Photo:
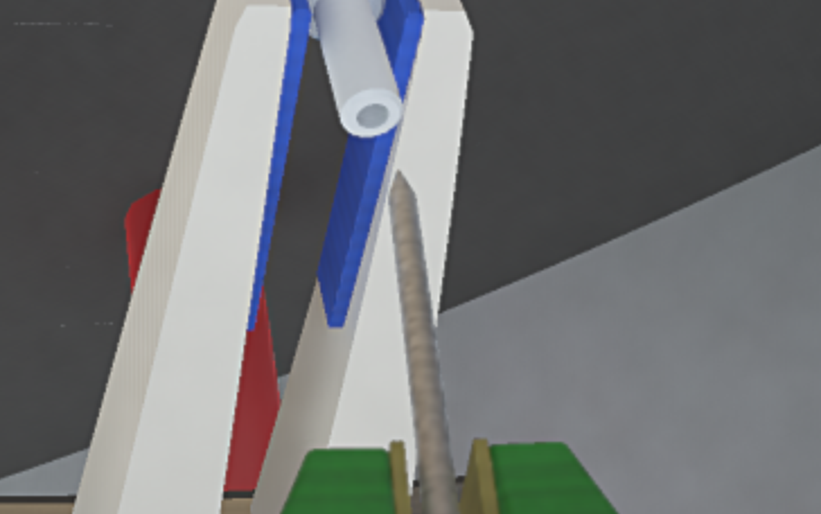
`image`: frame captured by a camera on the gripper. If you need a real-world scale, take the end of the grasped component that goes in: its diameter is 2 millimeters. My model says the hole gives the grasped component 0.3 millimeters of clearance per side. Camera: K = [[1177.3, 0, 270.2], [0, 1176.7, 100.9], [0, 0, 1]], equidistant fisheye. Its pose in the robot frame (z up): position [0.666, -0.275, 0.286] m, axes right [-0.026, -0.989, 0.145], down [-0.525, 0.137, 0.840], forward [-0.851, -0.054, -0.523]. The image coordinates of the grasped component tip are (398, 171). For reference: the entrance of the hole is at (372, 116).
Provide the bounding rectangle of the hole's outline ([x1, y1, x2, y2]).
[356, 103, 389, 128]
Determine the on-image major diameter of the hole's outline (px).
33 px
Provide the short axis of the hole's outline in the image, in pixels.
24 px
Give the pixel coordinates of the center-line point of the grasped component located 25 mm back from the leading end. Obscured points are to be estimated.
(434, 453)
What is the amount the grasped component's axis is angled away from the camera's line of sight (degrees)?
40°
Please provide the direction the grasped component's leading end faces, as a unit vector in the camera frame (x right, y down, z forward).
[0.00, -0.59, 0.81]
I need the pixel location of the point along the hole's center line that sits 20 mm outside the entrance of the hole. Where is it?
(430, 315)
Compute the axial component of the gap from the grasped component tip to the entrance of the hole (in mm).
9.1 mm
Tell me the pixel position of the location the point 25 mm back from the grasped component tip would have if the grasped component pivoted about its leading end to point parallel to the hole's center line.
(485, 472)
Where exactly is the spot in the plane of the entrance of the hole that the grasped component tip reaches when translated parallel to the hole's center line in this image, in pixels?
(373, 88)
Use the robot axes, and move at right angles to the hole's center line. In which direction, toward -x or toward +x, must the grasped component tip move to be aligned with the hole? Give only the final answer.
-x
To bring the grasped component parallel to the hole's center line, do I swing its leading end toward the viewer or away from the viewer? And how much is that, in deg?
toward, 8°
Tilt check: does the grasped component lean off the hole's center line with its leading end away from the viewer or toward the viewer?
away
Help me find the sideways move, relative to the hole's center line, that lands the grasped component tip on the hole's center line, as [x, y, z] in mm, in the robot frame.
[-2.8, 0.1, 0.8]
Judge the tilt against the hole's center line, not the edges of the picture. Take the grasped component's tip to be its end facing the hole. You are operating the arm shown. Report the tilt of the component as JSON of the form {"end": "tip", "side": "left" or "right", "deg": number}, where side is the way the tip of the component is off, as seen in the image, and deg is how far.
{"end": "tip", "side": "right", "deg": 6}
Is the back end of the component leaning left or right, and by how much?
Left, 6°
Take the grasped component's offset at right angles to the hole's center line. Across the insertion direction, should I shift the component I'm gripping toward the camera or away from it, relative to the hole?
I should shift it away from the camera.
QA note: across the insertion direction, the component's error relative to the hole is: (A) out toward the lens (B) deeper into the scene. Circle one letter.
A
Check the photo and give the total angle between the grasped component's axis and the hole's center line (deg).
9°
